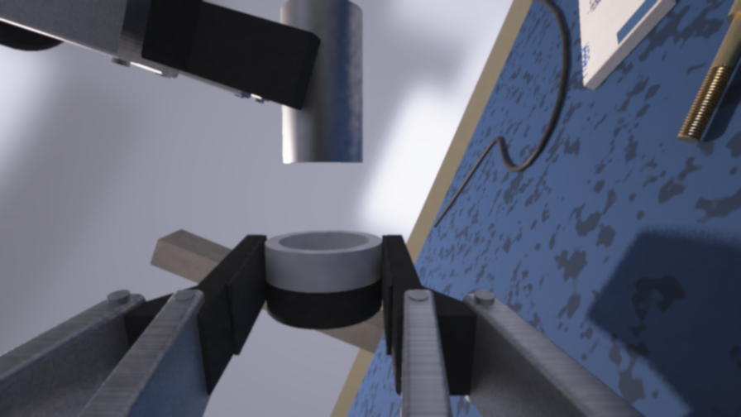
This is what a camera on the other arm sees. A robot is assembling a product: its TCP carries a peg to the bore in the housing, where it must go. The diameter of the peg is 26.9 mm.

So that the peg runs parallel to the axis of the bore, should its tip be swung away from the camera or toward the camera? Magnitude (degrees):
away, 0.3°

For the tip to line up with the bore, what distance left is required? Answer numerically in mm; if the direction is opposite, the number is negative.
0.0
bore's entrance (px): x=324, y=240
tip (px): x=323, y=162
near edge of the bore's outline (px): x=324, y=250
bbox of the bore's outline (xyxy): [278, 232, 369, 250]
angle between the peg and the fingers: 71.1°
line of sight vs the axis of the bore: 78.7°
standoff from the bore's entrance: 27.0 mm
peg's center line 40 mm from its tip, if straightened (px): x=322, y=41
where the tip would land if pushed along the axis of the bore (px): x=324, y=240
